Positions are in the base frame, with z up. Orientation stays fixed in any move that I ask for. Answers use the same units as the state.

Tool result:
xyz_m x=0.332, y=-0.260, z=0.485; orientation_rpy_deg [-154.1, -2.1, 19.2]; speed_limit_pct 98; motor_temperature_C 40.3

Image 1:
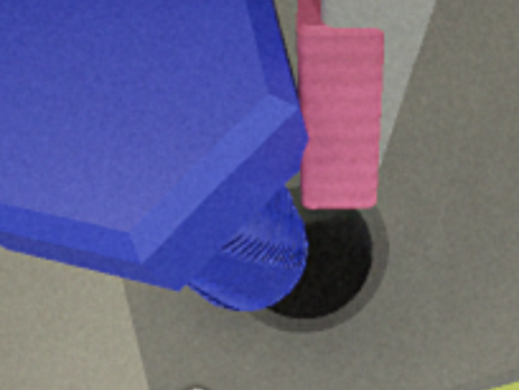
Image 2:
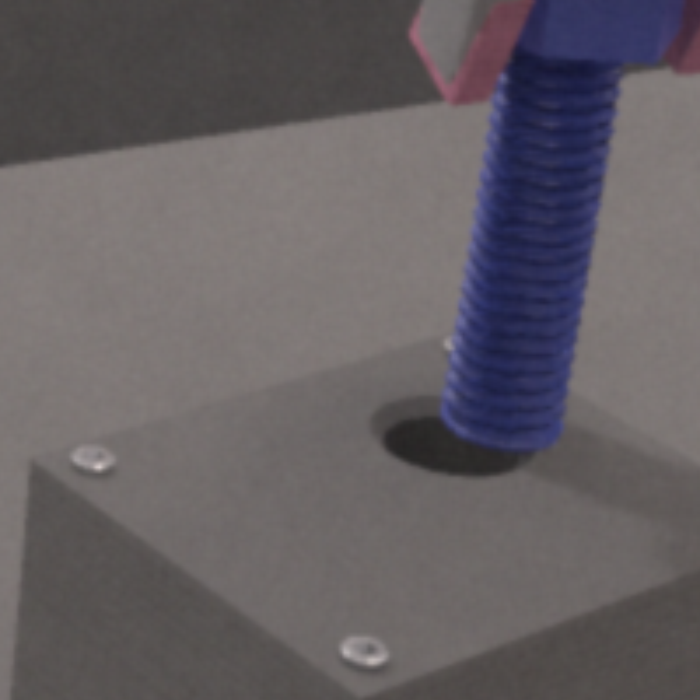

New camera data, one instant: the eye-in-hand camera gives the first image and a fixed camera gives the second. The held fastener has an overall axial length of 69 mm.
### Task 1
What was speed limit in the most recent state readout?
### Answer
98%

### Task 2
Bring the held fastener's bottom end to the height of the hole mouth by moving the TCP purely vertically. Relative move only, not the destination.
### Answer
x=0.000, y=0.000, z=0.000

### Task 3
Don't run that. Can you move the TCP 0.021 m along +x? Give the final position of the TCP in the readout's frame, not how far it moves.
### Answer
x=0.353, y=-0.260, z=0.485
